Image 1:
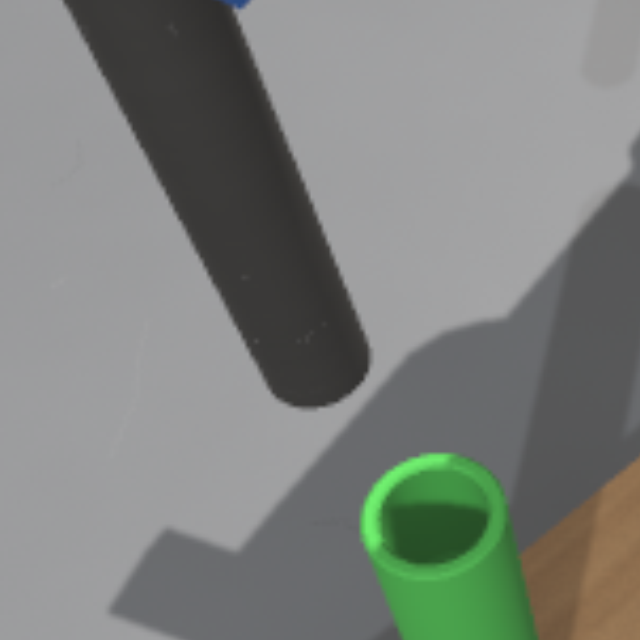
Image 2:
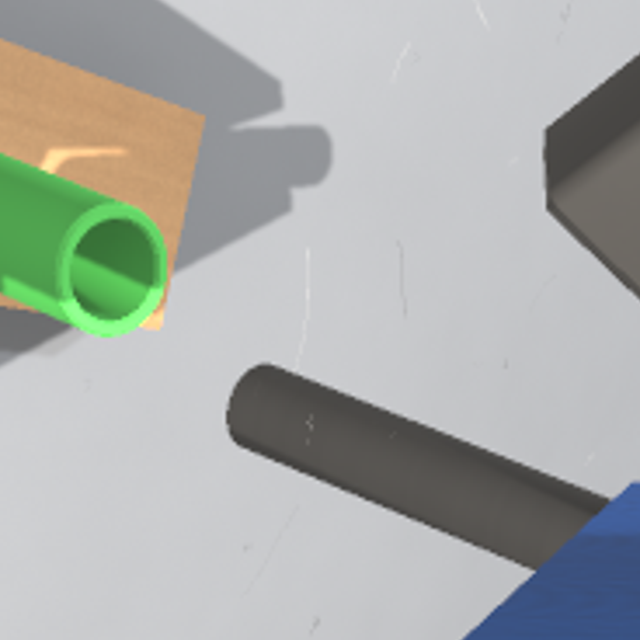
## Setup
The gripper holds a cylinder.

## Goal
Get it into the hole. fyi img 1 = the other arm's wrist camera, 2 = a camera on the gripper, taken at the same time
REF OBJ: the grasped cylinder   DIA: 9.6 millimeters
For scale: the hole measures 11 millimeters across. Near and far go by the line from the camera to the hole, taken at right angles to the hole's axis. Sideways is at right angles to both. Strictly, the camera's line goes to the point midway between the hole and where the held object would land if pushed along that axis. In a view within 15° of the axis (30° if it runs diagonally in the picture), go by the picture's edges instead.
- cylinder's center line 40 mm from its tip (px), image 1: [162, 29]
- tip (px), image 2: [258, 406]

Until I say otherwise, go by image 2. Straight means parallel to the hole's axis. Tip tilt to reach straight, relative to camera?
3° away from the camera.
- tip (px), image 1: [317, 363]

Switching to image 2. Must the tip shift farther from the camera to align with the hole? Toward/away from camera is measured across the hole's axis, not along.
no
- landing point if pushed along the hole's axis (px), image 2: [123, 346]
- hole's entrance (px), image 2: [116, 272]
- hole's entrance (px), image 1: [433, 513]
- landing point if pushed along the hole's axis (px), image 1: [362, 481]

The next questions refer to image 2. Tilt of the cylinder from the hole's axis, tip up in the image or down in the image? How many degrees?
down, 2°

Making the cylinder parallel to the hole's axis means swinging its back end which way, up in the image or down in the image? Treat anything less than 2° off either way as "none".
none
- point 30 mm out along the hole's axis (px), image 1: [374, 326]
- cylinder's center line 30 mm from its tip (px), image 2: [494, 503]
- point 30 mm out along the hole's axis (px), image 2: [331, 363]

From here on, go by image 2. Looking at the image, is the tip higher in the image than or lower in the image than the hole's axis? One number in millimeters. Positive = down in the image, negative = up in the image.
7.2

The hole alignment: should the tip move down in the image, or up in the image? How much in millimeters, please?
up, 7.2 mm
